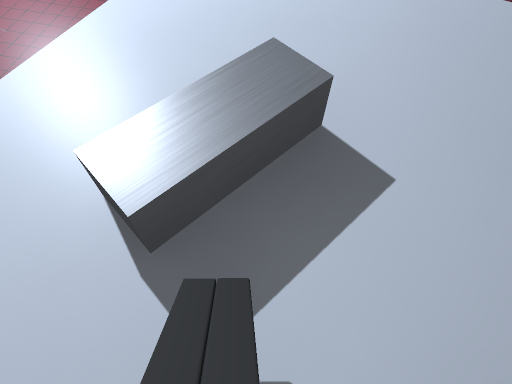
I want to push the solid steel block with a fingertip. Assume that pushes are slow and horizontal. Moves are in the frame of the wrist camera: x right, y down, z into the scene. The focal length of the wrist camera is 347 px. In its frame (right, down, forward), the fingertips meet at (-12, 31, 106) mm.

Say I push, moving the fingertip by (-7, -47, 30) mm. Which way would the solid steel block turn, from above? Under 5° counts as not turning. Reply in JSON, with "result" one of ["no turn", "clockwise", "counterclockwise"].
{"result": "clockwise"}

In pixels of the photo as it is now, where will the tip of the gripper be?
(207, 152)

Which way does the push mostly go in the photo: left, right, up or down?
up

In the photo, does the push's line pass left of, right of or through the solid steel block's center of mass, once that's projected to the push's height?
Left of it

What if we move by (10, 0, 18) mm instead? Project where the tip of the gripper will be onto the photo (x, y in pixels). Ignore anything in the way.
(249, 279)

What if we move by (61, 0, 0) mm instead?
(417, 295)

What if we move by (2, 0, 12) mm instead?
(227, 283)

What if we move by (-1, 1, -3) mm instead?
(212, 301)

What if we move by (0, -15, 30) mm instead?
(225, 233)

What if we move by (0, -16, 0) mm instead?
(217, 243)
